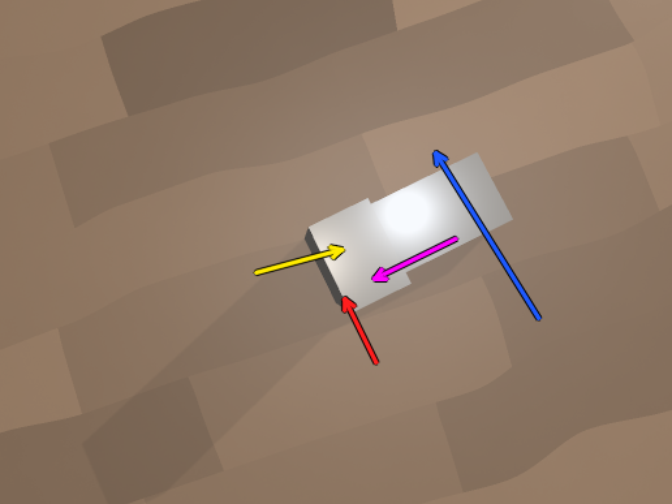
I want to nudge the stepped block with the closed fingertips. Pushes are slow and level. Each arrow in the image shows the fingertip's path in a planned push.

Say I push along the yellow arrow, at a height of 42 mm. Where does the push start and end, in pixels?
From [256, 272] to [341, 249]

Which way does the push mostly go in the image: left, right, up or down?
right

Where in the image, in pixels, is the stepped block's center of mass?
[384, 240]

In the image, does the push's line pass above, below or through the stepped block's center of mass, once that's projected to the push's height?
Through it

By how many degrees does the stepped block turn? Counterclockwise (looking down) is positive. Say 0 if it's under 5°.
0
